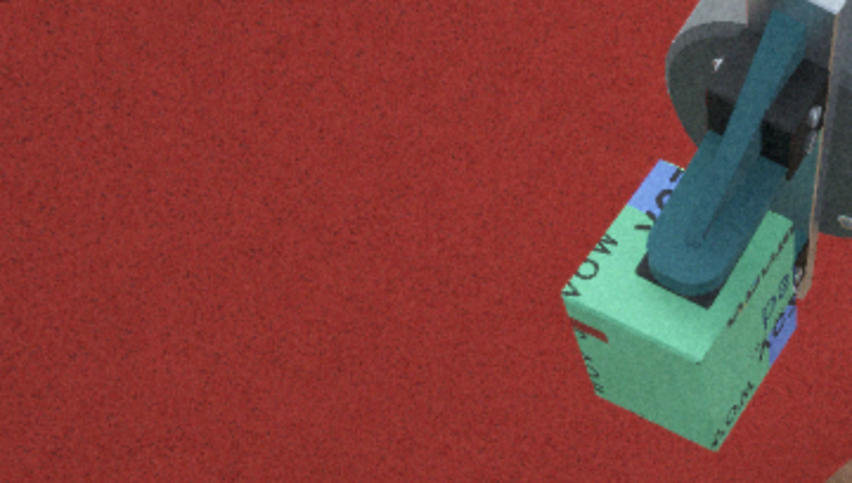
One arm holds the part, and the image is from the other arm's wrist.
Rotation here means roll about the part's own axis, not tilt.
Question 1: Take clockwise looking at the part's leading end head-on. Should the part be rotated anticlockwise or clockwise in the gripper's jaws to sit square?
clockwise
